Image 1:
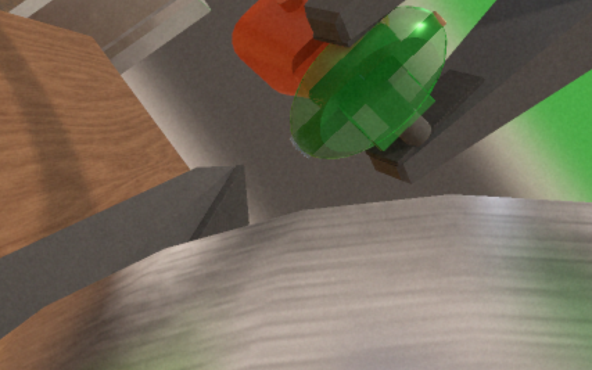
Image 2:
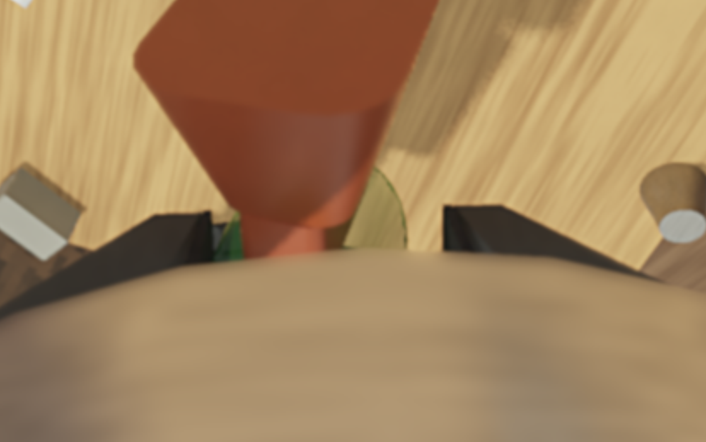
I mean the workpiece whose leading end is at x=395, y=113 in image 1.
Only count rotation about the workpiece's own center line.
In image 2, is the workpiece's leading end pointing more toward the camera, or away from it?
away
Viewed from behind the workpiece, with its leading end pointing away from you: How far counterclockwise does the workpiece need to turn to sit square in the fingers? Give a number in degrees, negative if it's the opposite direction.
18
